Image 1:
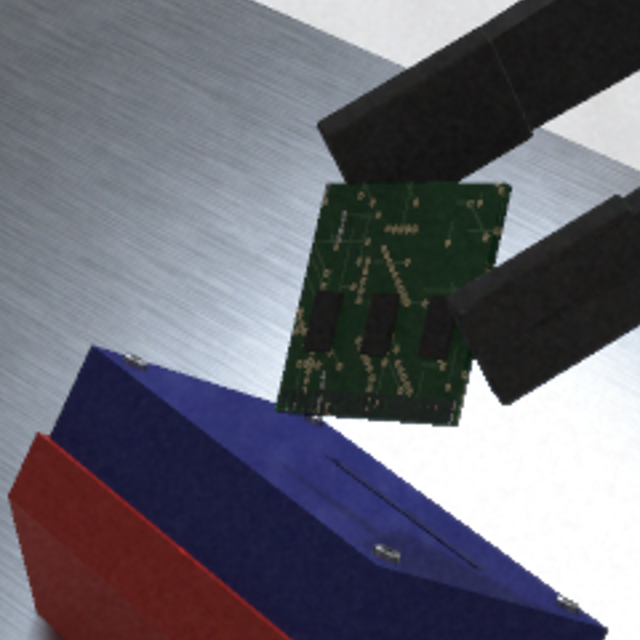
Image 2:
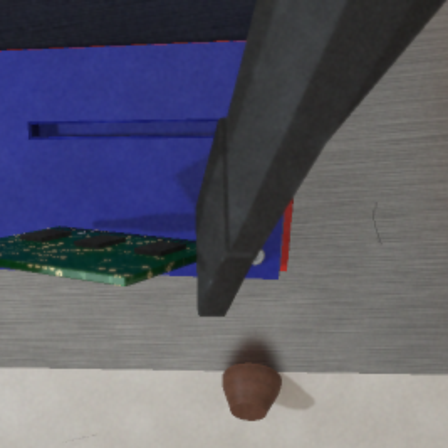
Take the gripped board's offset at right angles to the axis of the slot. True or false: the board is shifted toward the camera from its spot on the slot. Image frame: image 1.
True
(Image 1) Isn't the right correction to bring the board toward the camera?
No
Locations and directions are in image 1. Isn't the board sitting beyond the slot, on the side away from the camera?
No
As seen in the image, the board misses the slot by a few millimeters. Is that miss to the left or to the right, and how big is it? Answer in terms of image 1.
To the left, 12.3 mm
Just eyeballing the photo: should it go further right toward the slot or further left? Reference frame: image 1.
It should go further right.
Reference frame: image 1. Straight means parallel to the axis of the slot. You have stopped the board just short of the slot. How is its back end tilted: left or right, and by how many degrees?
Left, 12.6°
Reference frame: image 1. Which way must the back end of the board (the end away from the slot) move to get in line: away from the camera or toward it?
Toward it
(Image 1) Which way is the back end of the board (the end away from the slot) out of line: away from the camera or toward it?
Away from the camera
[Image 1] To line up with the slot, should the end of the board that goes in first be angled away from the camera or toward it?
away
